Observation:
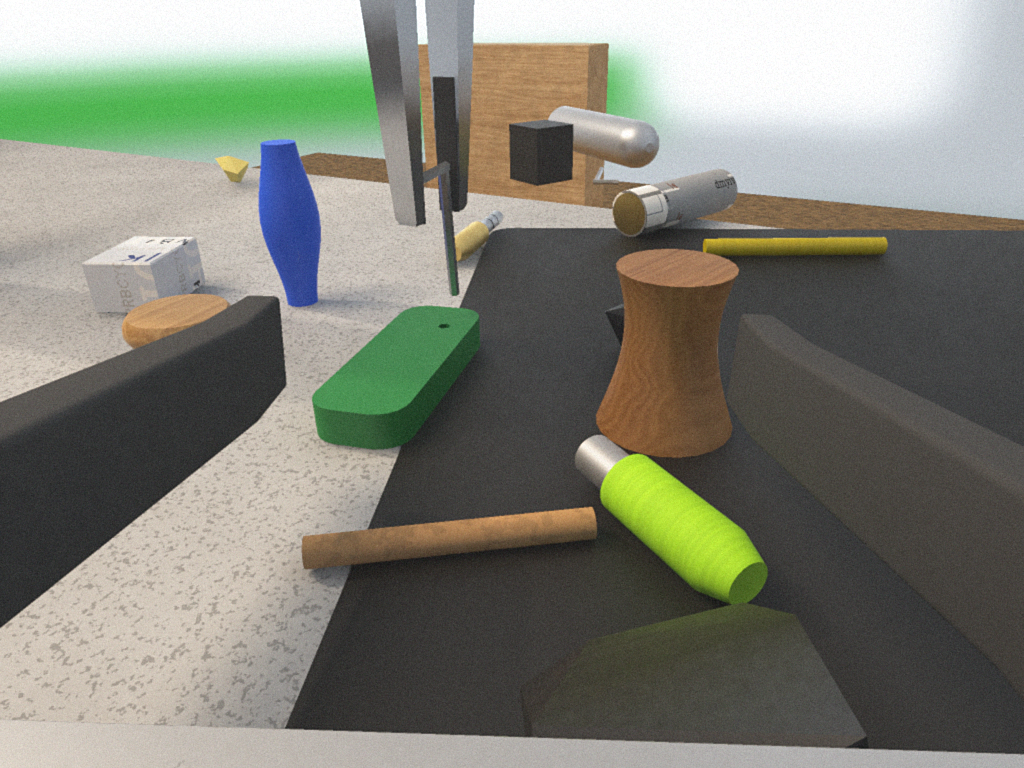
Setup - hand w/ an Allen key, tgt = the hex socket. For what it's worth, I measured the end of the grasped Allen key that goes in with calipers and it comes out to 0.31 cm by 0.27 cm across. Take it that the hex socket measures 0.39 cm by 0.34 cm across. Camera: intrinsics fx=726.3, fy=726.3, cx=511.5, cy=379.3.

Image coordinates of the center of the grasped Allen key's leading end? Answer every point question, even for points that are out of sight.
(454, 294)
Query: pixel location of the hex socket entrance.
(444, 326)
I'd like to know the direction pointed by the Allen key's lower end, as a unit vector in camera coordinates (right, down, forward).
[0.04, 0.84, 0.54]
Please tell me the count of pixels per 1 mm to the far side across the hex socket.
1.3
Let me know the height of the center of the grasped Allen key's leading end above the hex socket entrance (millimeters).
6.9 mm
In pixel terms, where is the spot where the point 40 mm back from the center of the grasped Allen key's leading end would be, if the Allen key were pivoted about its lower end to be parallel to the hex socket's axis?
(447, 159)
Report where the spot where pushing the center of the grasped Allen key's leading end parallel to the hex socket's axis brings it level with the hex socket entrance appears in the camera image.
(455, 315)
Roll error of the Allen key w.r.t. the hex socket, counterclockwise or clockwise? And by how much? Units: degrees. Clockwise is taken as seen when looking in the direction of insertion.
Can't tell exactly from this view: somewhere between 52° clockwise and 6° clockwise. A closer look or another angle would help.
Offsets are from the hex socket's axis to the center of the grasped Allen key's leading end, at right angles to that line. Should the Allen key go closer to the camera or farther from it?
Closer
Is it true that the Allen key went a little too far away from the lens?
Yes
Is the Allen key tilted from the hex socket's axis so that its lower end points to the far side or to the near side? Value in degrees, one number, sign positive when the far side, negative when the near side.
6
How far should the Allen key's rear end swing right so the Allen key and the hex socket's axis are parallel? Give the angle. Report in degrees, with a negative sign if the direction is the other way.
2
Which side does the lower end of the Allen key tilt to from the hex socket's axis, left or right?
right
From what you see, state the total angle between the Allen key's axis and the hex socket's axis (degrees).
6°
